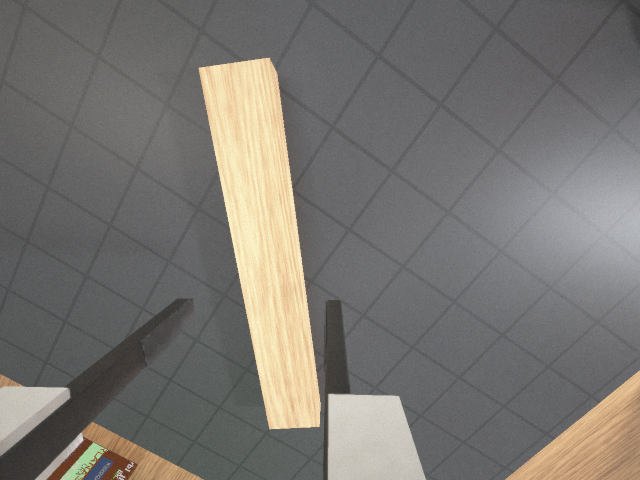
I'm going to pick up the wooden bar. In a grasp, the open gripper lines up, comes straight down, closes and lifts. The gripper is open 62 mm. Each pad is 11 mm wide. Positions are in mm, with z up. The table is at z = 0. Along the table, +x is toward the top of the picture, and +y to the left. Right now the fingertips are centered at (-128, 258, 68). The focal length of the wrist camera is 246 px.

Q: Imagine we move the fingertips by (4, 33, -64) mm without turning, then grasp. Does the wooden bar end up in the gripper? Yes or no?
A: No

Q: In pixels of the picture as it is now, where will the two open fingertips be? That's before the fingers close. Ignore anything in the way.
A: (195, 258) and (280, 259)

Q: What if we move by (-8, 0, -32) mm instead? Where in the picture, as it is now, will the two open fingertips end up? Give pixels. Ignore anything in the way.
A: (223, 294) and (325, 295)

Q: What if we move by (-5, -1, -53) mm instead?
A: (237, 276) and (328, 277)

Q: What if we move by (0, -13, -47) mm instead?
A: (251, 272) and (346, 272)

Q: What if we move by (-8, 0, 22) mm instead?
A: (166, 354) and (324, 357)

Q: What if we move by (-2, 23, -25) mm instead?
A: (178, 289) and (285, 290)

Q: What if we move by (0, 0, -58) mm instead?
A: (237, 266) and (326, 267)

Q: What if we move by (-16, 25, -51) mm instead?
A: (201, 291) and (290, 292)

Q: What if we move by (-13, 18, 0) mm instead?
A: (161, 332) and (287, 334)
